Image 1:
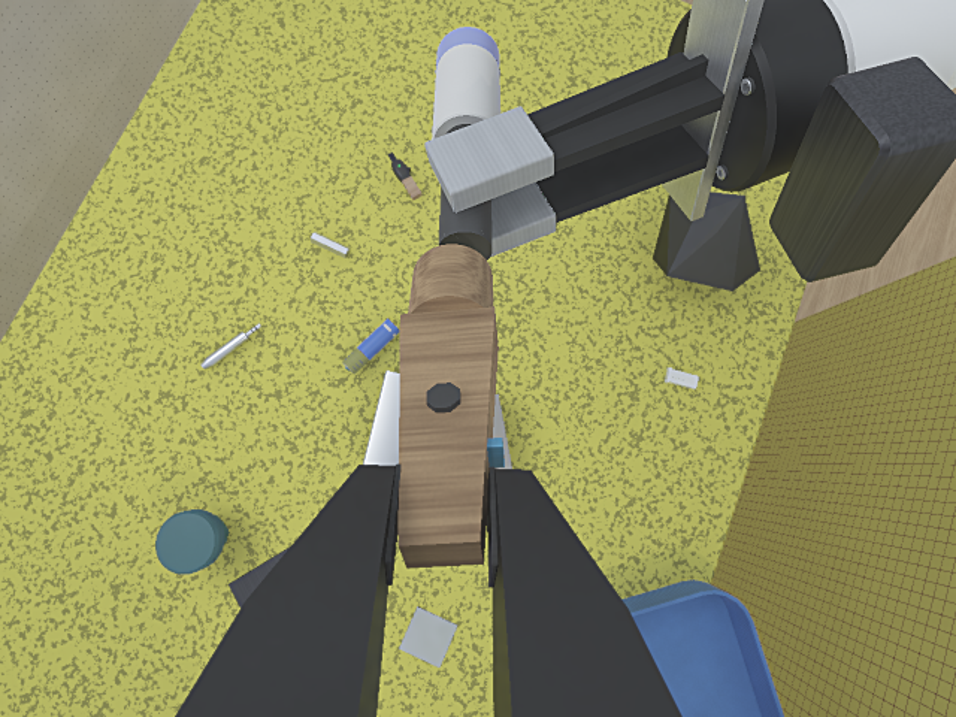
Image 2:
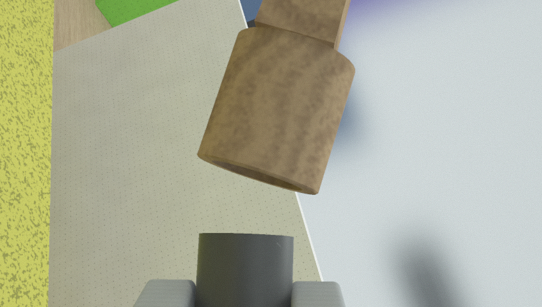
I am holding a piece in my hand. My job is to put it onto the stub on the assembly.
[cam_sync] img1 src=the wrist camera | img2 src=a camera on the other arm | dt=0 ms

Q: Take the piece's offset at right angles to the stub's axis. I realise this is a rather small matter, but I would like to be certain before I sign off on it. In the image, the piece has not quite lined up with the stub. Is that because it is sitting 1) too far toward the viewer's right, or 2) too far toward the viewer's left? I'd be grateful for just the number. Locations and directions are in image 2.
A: 1
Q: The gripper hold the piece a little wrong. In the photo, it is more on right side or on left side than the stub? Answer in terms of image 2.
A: Right side
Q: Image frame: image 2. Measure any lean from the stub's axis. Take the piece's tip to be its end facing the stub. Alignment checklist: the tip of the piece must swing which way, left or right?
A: right
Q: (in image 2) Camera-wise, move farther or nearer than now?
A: Nearer
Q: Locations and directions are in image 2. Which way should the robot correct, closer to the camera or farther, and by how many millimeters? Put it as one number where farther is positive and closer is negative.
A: -3.4 mm
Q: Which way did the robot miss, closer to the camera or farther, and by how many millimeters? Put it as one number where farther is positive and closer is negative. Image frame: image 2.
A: +3.4 mm
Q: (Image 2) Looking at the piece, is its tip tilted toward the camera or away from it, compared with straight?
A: away
